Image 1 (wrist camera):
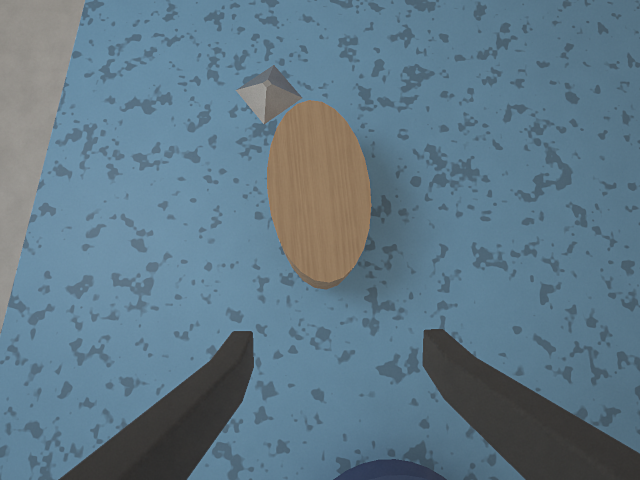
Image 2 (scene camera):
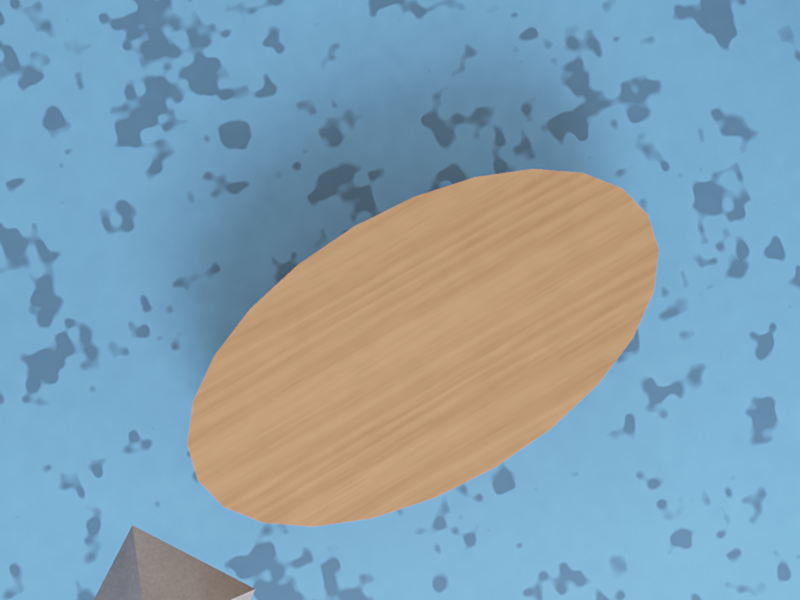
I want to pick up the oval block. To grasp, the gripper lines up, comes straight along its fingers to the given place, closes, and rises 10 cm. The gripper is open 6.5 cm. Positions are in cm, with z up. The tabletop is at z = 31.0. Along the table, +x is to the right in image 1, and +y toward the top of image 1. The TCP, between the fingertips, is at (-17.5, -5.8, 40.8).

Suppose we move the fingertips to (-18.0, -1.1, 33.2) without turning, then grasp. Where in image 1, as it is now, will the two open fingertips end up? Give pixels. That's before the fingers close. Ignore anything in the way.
(267, 260) and (374, 259)

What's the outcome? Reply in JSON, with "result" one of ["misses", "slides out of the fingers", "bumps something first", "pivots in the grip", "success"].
{"result": "success"}
